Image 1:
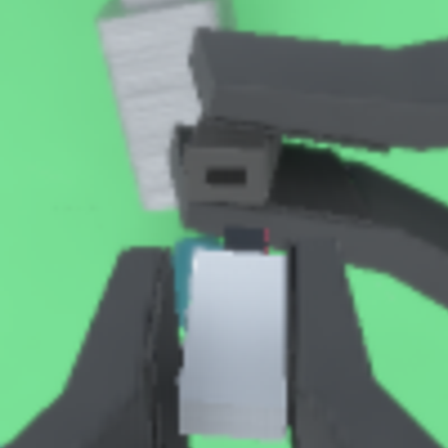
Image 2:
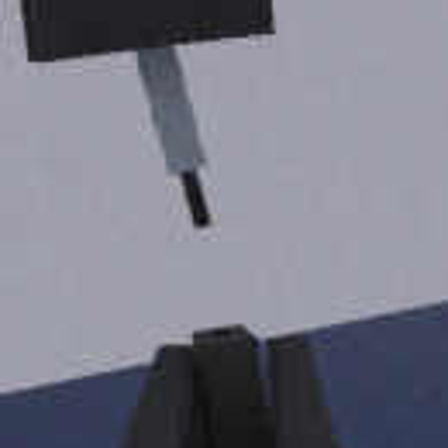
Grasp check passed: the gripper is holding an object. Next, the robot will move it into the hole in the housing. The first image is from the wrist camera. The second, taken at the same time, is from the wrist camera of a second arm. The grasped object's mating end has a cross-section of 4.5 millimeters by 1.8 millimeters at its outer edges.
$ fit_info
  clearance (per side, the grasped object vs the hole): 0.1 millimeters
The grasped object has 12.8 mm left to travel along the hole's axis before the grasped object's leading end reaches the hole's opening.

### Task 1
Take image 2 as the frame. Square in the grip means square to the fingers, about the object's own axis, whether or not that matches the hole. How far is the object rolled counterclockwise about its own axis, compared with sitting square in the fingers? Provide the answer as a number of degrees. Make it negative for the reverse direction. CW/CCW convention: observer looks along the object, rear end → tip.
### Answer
-8

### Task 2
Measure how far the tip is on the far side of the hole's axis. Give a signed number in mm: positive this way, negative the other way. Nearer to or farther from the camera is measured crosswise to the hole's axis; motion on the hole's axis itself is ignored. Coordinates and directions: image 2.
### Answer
-4

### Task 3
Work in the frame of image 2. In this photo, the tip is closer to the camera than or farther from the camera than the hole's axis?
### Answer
Closer

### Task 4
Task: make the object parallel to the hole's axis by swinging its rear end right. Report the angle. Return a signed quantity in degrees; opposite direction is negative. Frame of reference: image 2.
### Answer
8

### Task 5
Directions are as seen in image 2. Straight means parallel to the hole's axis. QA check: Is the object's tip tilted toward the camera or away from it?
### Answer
The tip is tilted 5° away from the camera.

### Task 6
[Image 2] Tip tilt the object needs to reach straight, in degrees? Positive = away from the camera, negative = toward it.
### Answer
-5°

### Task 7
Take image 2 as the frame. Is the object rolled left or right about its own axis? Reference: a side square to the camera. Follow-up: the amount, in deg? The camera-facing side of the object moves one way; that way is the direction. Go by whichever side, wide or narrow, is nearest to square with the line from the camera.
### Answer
Can't tell exactly from this view: somewhere between 23° left and 16° right. I'd look again from closer, or from another side.
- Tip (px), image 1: [246, 234]
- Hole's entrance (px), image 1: [225, 176]
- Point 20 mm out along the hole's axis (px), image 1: [199, 250]
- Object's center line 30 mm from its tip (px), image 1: [232, 420]
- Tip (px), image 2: [202, 224]
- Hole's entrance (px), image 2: [222, 333]
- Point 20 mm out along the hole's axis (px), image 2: [199, 156]
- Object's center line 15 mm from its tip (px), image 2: [164, 89]
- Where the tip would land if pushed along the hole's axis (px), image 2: [217, 340]
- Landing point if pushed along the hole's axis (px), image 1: [259, 188]

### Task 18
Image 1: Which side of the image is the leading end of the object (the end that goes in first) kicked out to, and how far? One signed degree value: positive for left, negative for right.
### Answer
6°

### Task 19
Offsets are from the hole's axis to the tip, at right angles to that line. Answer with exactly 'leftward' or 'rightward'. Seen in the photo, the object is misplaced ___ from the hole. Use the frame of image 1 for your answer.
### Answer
rightward

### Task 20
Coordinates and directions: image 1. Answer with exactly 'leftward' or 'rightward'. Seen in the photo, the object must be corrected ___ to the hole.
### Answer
leftward
